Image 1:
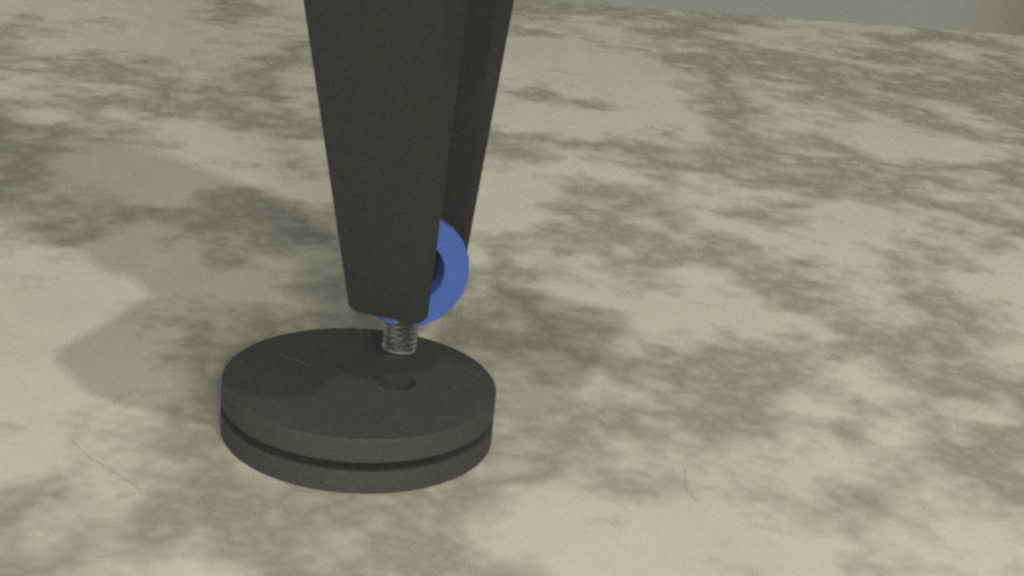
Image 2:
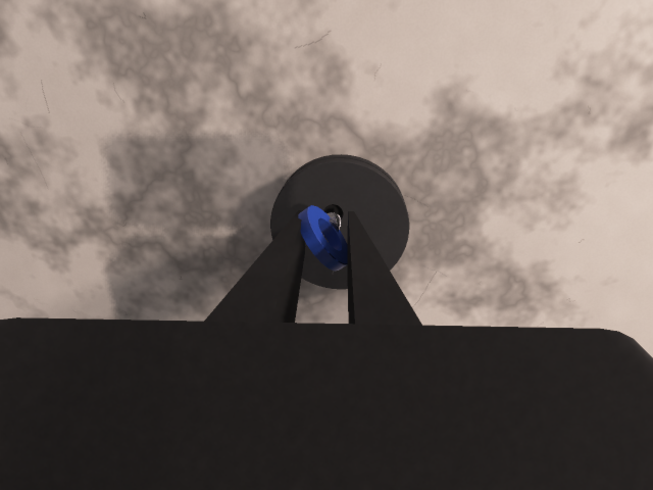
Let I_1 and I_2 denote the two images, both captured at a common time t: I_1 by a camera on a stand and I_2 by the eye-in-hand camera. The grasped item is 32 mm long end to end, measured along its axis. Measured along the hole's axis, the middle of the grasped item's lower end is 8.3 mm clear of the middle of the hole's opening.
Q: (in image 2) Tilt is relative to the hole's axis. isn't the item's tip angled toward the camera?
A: no
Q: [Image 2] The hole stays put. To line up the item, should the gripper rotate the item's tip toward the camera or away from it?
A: Rotate the tip 2° toward the camera.
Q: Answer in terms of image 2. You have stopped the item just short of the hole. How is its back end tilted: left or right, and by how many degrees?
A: Left, 5°
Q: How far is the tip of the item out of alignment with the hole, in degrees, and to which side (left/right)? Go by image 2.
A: 5 degrees, right
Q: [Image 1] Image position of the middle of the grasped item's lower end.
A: [398, 348]
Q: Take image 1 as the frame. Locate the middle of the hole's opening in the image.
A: [396, 381]
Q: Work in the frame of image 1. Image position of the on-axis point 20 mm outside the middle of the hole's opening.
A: [402, 300]
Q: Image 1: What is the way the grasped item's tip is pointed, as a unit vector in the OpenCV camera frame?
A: [-0.17, 0.94, 0.28]
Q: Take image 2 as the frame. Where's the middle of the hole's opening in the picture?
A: [333, 213]
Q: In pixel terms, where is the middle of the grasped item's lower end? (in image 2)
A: [332, 221]
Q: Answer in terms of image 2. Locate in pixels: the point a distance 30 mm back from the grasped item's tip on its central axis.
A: [320, 248]
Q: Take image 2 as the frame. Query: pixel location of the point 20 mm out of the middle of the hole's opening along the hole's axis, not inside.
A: [330, 232]
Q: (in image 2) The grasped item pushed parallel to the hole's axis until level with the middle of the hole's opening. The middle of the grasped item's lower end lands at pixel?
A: [333, 214]
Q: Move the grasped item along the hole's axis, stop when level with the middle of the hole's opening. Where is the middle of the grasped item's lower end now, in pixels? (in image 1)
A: [396, 382]
